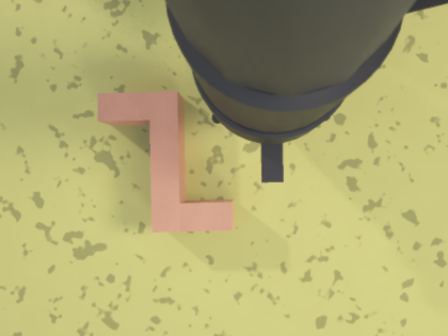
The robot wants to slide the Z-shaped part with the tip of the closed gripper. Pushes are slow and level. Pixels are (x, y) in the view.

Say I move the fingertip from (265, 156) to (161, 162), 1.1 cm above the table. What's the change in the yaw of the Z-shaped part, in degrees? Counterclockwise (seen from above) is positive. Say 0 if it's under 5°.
0
